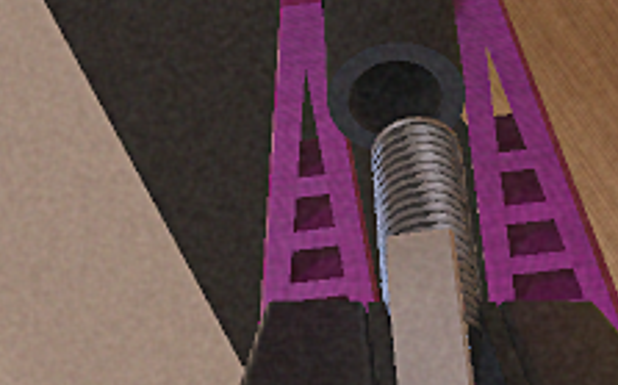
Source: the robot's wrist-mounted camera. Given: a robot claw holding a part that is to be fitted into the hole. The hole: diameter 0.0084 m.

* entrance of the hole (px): (396, 98)

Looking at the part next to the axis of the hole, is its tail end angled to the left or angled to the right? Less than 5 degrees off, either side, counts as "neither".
neither
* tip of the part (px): (415, 149)

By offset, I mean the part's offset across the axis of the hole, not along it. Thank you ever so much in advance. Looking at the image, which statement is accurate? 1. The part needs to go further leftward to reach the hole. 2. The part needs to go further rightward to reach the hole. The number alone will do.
1
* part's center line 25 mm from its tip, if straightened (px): (435, 353)

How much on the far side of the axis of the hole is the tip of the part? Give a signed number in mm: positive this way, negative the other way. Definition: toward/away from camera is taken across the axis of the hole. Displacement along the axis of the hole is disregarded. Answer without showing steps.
-1

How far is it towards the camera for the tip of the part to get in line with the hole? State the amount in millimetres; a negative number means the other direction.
-1
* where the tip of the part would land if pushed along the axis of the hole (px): (409, 89)
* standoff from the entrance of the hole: 9 mm
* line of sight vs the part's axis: 39 degrees
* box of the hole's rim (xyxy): [351, 62, 441, 134]
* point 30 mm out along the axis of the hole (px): (416, 329)
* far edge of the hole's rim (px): (399, 134)
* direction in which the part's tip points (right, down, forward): [-0.02, -0.61, 0.79]
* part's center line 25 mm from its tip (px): (438, 353)
